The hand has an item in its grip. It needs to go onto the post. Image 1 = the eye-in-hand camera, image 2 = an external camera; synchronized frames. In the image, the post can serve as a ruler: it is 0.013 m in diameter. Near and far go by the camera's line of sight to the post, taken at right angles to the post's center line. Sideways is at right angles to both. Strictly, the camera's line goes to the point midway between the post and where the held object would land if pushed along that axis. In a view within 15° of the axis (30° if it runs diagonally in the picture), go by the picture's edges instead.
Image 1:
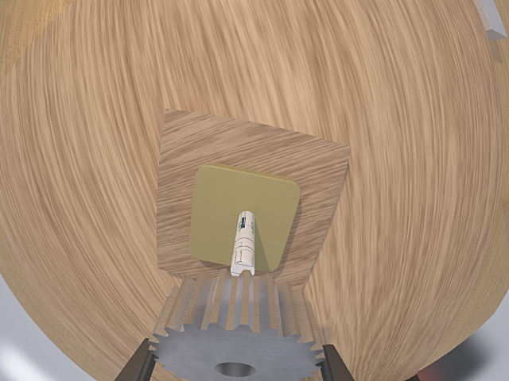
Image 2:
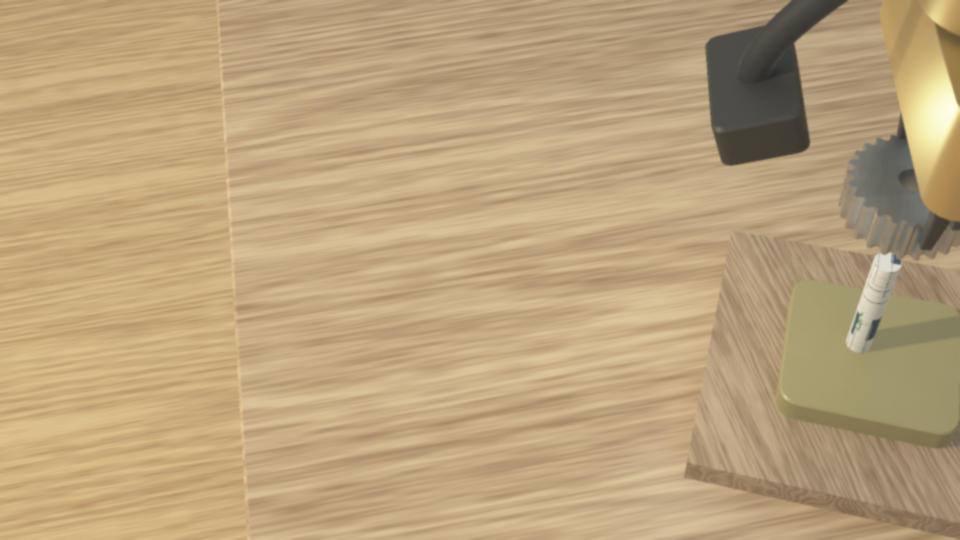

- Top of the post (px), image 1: (242, 271)
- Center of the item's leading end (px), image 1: (238, 323)
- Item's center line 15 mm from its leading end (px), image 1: (236, 354)
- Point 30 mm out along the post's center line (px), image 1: (239, 314)
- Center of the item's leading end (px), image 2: (902, 212)
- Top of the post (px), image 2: (887, 262)
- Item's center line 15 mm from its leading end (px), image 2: (910, 189)
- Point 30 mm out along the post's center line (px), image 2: (902, 220)
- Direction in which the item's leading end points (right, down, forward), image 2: [0.04, 0.64, 0.77]
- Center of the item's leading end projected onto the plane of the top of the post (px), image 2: (884, 261)
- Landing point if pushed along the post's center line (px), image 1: (242, 269)

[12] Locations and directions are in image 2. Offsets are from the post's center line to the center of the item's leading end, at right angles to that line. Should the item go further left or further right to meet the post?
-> right

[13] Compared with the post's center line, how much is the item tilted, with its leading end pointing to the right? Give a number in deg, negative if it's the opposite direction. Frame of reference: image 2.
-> 0

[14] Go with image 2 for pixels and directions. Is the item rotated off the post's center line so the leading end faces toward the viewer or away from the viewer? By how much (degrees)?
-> 0°
